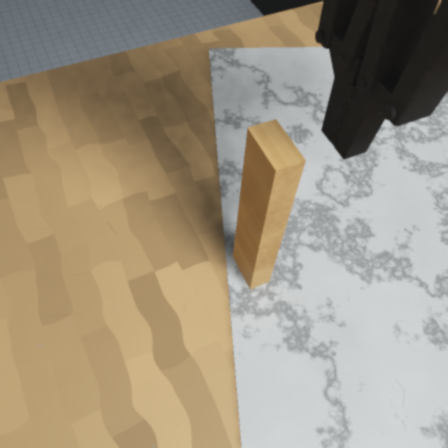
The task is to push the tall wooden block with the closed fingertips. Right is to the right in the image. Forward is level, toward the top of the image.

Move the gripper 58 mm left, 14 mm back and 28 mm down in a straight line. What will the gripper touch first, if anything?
The tall wooden block
